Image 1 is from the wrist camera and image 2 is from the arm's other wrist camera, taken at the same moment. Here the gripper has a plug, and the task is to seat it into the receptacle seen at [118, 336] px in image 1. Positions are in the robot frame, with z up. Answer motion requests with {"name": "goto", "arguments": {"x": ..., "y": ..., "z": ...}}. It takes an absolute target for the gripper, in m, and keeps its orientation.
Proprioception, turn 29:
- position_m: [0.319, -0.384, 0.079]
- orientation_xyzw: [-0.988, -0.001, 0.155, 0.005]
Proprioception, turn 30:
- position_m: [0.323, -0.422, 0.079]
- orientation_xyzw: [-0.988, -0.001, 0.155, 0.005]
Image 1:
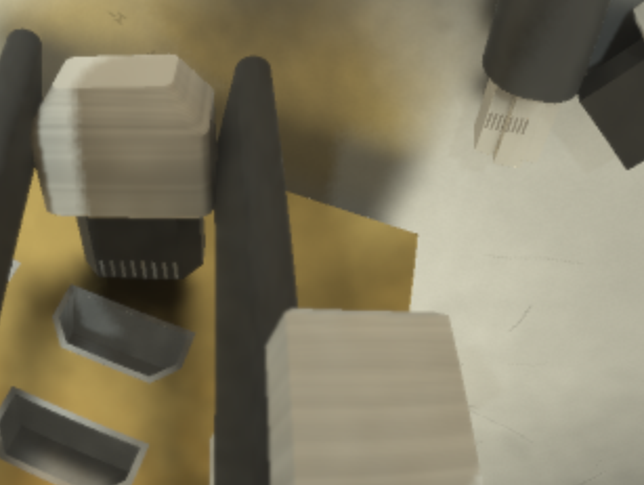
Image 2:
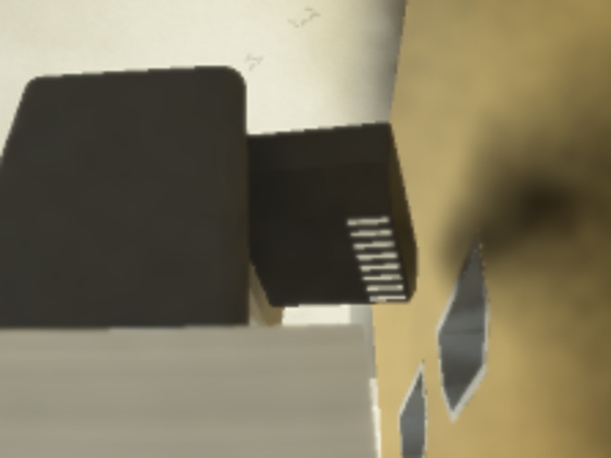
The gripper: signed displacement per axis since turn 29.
[0.004, -0.038, 0.000]
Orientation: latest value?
[-0.988, -0.001, 0.155, 0.005]
